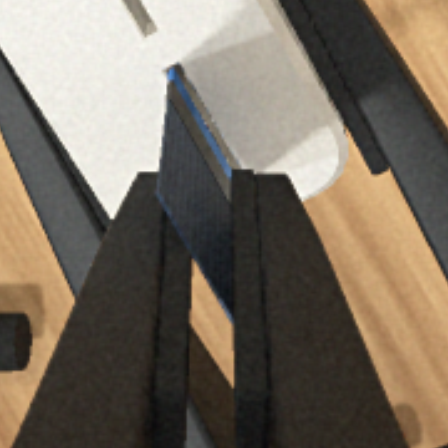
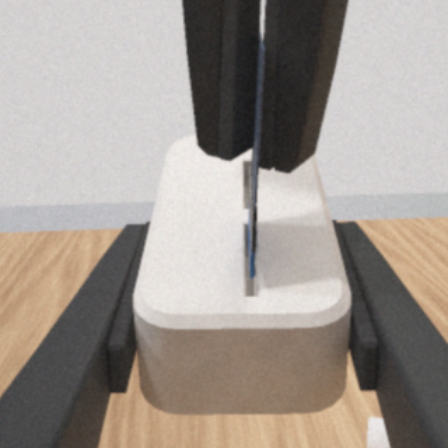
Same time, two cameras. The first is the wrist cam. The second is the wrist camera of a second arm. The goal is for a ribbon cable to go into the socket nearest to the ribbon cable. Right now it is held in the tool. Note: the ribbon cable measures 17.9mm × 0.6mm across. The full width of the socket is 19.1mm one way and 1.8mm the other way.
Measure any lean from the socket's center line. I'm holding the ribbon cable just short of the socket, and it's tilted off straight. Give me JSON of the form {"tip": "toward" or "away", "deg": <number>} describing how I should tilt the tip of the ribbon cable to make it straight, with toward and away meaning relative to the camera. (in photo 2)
{"tip": "away", "deg": 6}
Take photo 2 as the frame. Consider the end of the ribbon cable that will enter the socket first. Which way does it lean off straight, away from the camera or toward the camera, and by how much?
Toward the camera, 6°
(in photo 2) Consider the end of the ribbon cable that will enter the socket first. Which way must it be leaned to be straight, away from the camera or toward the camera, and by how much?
Away from the camera, 6°
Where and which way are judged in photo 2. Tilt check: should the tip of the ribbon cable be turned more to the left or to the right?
right
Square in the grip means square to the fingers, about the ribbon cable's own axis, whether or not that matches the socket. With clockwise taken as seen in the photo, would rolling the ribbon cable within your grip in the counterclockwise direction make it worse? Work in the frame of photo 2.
Yes
